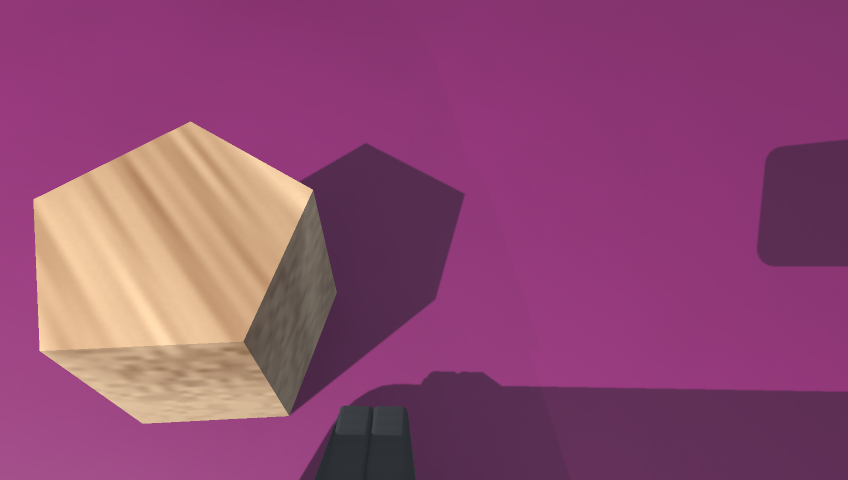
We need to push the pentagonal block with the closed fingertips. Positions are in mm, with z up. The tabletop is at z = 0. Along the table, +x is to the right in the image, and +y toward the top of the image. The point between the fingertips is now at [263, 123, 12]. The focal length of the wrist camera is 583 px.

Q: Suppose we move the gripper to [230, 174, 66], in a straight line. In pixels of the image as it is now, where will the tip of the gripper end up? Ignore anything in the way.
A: [162, 43]

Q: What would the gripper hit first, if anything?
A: The pentagonal block
